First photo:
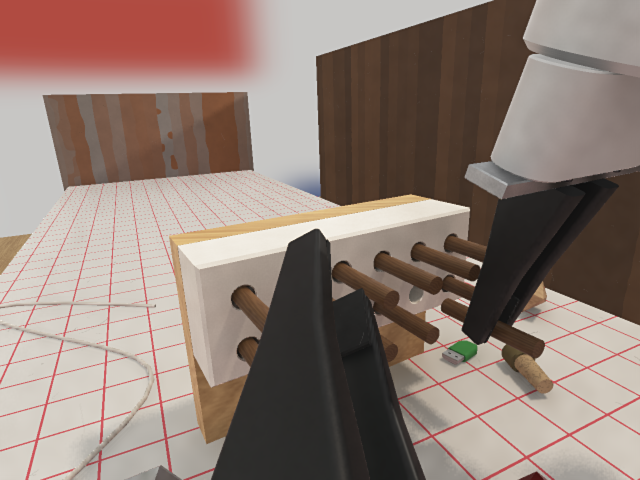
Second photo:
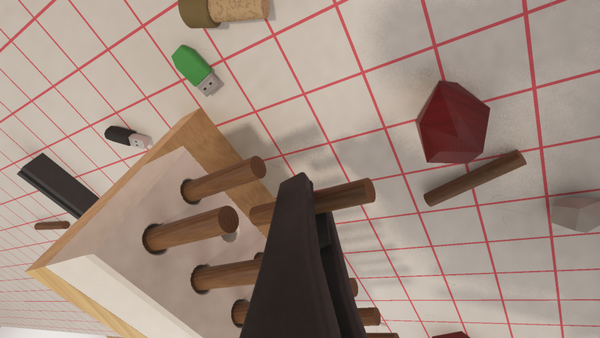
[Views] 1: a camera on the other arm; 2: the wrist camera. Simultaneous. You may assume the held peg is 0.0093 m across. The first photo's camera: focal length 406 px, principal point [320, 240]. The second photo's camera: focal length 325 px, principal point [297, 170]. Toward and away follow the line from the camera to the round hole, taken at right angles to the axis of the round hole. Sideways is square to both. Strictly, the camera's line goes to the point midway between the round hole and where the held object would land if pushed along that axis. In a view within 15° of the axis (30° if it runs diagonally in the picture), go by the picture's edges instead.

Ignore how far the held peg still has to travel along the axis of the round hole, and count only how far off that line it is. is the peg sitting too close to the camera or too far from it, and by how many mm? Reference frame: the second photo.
too close to the camera, 2 mm
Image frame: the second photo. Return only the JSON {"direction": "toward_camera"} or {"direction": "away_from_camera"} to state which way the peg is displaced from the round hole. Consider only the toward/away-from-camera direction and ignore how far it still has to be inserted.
{"direction": "toward_camera"}
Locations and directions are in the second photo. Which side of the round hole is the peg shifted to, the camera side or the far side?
The camera side, 2 mm.
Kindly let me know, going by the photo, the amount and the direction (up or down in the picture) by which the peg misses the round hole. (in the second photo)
Up, 3 mm
